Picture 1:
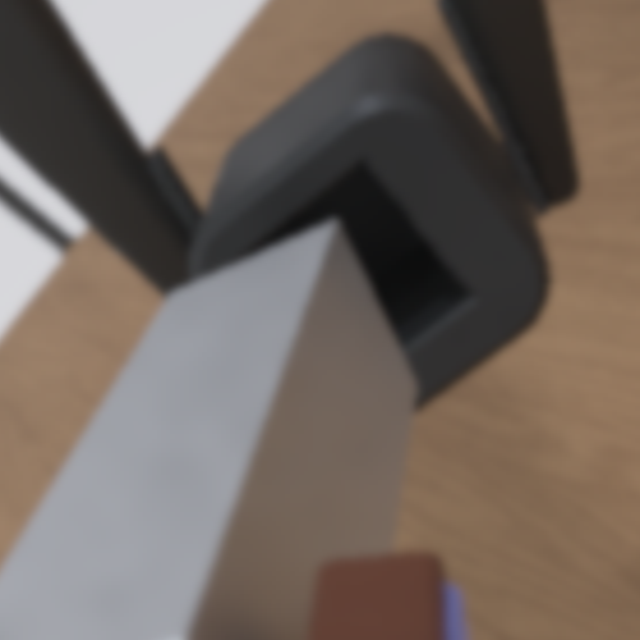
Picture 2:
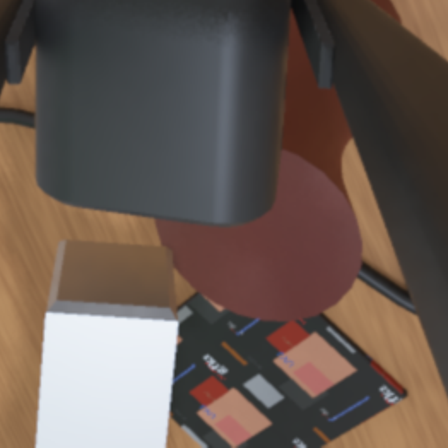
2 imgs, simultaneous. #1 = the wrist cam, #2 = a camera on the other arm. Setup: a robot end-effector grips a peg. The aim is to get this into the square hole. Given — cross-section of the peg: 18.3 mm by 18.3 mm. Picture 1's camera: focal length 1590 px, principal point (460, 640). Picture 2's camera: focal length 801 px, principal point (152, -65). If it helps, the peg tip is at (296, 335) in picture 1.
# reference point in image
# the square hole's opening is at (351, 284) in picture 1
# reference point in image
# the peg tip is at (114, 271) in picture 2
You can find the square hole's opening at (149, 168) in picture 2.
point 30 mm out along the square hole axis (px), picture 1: (346, 385)
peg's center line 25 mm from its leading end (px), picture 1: (262, 430)
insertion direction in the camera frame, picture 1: [-0.04, -0.51, 0.86]
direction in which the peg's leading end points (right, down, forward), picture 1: [0.03, -0.50, 0.87]
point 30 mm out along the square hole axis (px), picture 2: (144, 345)
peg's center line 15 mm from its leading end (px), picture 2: (106, 361)
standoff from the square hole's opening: 15.8 mm
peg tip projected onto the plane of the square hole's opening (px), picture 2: (116, 174)
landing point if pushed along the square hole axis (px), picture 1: (303, 286)
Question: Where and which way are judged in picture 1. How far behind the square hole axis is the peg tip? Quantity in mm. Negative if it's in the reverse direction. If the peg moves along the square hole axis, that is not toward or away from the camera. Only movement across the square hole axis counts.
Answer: 0.8
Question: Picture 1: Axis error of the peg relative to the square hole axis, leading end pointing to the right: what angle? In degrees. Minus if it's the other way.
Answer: 4
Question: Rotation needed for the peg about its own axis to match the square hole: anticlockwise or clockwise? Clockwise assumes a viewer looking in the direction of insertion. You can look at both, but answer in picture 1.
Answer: anticlockwise
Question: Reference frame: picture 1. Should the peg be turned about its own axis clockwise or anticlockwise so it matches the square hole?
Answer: anticlockwise
